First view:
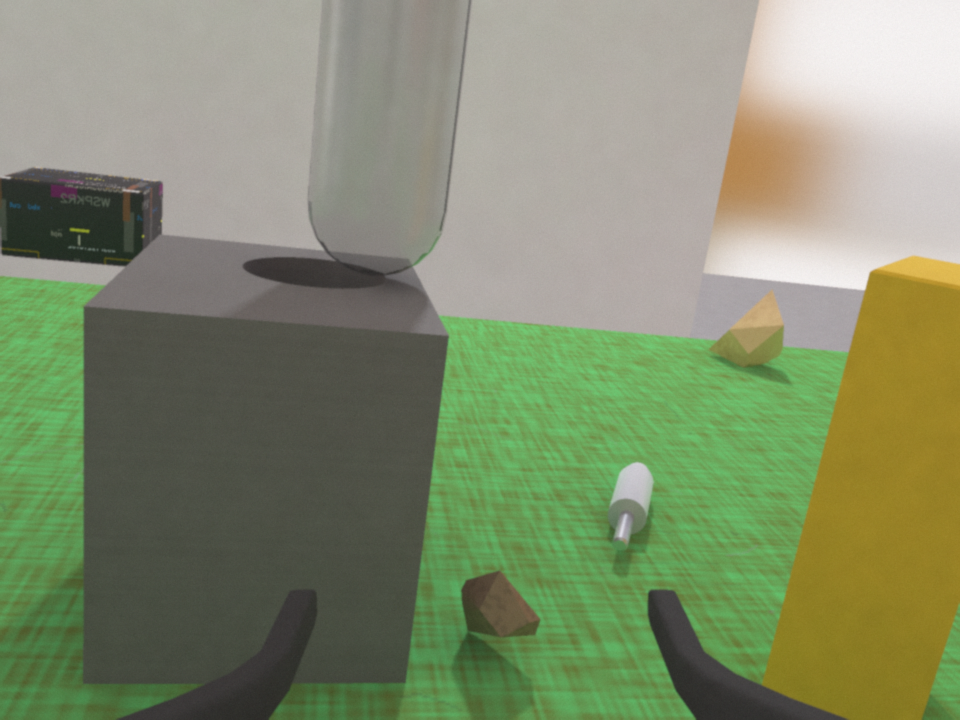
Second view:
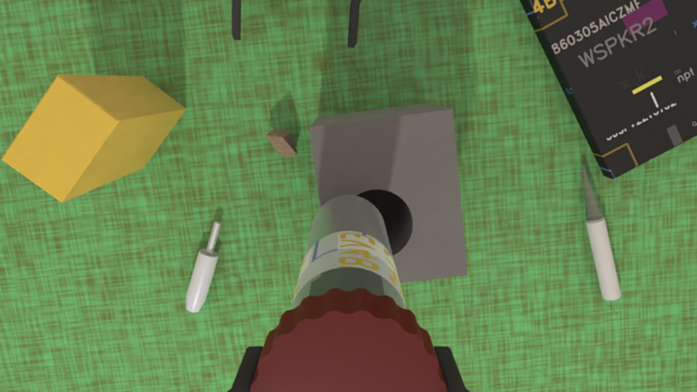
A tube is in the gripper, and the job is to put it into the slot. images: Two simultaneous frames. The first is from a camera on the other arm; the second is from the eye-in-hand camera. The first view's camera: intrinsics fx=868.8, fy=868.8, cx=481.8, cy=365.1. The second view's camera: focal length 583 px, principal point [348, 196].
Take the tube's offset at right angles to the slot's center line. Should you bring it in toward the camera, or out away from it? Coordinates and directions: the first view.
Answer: Out away from it

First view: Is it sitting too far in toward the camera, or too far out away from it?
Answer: Too far in toward the camera

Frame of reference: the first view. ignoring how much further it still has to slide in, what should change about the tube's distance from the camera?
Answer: make it farther

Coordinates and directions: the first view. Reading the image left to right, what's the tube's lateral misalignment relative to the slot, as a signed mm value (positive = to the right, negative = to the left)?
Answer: +11.5 mm

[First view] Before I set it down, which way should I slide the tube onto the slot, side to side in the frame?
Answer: Left
